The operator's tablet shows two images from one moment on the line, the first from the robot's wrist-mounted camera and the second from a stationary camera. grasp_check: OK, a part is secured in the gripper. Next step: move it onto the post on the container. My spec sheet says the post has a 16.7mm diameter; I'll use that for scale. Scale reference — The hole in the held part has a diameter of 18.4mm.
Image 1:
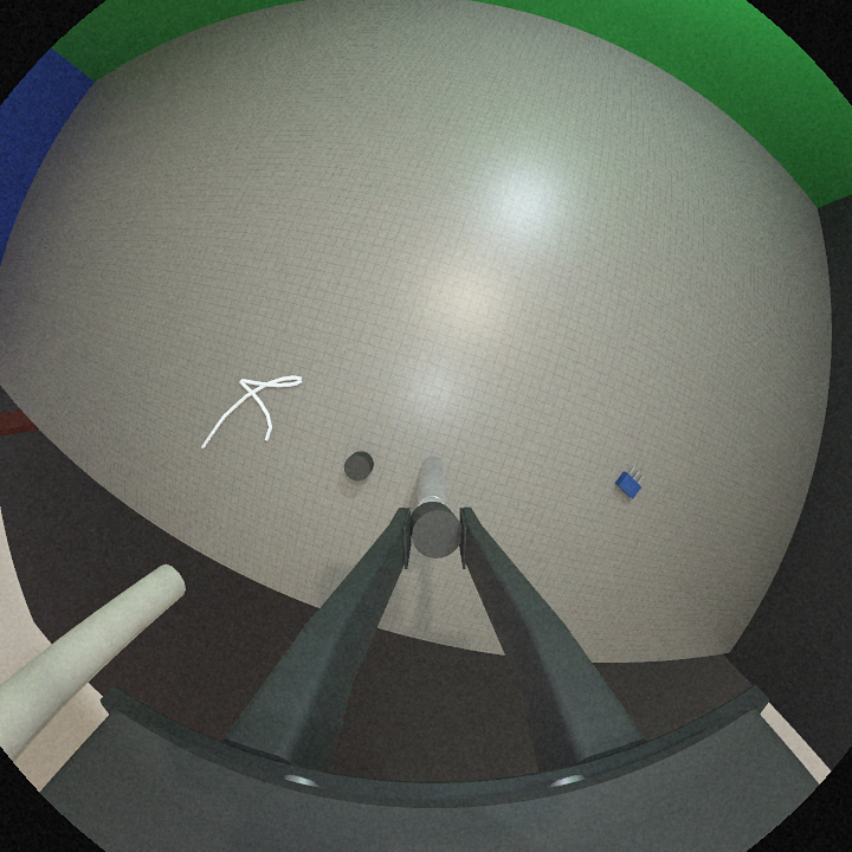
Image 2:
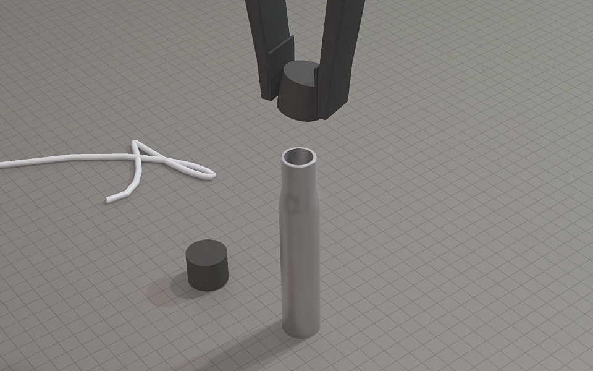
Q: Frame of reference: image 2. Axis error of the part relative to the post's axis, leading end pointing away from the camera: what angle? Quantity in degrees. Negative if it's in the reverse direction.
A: -1
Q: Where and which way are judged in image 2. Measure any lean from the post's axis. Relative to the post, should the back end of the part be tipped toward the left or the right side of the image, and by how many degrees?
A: Toward the left side, 11 degrees
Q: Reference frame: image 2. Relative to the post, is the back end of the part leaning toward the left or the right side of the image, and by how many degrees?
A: Toward the right side, 11 degrees
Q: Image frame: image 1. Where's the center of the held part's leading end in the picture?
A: (431, 523)
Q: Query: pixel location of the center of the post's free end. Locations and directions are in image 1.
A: (432, 510)
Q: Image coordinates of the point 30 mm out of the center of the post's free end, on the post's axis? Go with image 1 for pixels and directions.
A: (431, 532)
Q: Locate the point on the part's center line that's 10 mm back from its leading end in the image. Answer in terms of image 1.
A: (434, 529)
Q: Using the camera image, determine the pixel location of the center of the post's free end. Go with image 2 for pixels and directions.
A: (298, 156)
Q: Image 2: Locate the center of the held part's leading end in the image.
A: (301, 108)
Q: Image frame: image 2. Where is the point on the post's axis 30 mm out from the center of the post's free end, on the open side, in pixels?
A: (297, 101)
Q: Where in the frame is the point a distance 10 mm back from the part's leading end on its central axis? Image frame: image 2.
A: (305, 89)
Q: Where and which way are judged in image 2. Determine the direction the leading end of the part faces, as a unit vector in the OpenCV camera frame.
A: [-0.17, 0.80, 0.57]
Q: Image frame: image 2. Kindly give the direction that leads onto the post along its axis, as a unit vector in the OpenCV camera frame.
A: [0.02, 0.81, 0.59]
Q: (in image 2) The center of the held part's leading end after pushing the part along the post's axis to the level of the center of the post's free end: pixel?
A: (301, 154)
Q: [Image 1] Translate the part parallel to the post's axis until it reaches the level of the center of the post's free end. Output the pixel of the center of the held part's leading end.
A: (432, 506)
